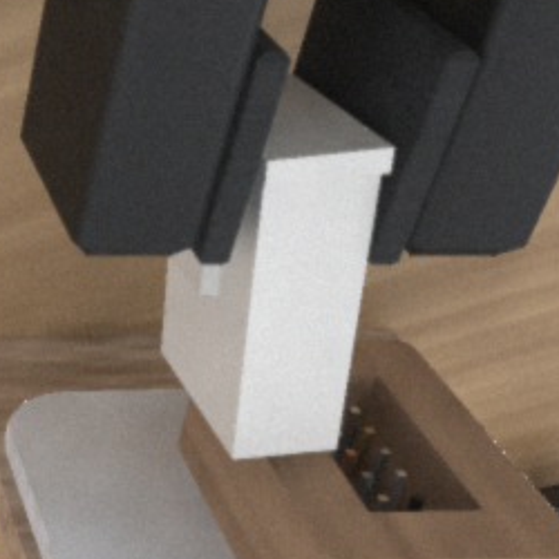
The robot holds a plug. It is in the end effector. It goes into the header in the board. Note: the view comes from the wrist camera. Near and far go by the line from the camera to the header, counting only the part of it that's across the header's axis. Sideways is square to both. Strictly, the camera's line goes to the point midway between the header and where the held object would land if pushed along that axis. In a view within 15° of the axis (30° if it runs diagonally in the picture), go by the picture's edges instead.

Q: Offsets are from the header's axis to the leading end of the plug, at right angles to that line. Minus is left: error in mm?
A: -11 mm
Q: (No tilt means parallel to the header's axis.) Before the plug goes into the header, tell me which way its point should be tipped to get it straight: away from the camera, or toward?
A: Away
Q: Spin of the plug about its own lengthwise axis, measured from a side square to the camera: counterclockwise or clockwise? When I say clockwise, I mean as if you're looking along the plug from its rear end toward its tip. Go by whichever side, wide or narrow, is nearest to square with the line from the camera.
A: Counterclockwise
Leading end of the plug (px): (241, 399)
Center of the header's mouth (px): (373, 438)
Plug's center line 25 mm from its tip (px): (272, 139)
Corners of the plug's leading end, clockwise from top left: (160, 354), (250, 345), (335, 451), (232, 461)
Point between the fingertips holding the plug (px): (249, 202)
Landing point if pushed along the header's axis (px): (238, 411)
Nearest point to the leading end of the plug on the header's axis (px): (377, 426)
